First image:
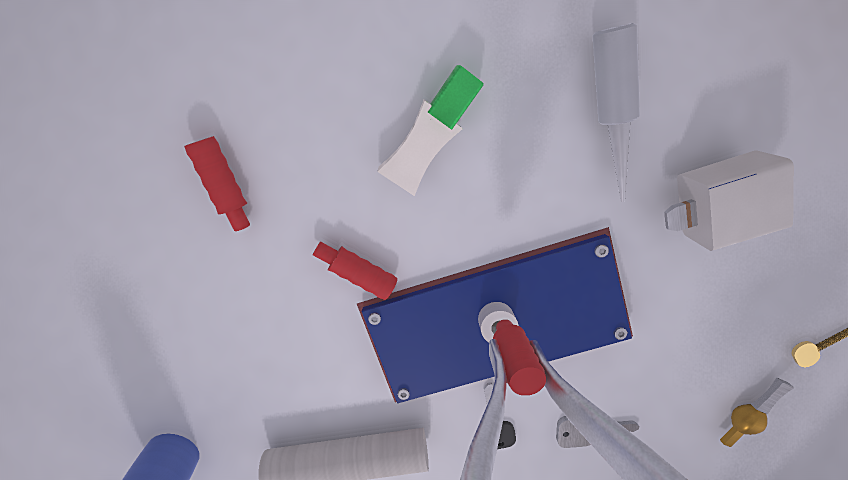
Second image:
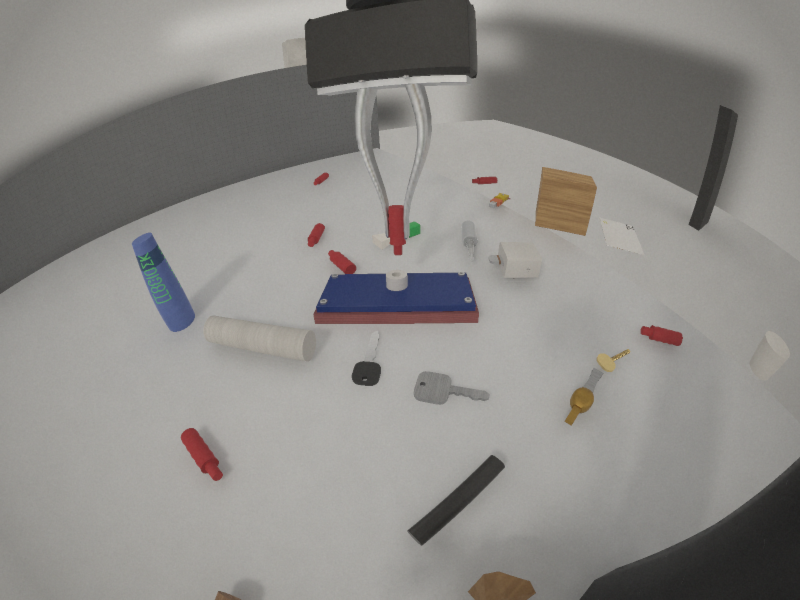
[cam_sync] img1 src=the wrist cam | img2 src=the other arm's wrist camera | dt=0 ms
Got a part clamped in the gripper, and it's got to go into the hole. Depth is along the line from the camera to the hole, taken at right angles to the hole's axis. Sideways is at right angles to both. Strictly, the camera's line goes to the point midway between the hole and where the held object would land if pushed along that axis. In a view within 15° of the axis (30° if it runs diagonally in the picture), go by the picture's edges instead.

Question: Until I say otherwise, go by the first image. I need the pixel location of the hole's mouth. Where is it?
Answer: (499, 328)

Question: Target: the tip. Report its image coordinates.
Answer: (504, 326)

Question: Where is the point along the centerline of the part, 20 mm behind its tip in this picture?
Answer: (514, 349)

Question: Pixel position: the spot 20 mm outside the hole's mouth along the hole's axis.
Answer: (507, 348)

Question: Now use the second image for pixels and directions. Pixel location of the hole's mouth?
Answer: (396, 274)

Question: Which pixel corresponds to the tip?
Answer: (398, 253)

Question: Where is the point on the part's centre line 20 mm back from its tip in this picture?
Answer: (397, 232)

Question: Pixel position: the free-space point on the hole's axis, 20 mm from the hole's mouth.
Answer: (395, 252)

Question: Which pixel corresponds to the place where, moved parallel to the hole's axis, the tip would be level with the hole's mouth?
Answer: (398, 270)

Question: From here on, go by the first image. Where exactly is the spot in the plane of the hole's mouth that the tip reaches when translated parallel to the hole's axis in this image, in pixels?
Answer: (498, 312)

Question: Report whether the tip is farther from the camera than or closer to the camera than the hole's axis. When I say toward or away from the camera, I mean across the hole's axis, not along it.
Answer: closer

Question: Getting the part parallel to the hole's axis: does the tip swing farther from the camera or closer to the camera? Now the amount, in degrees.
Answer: 1° farther
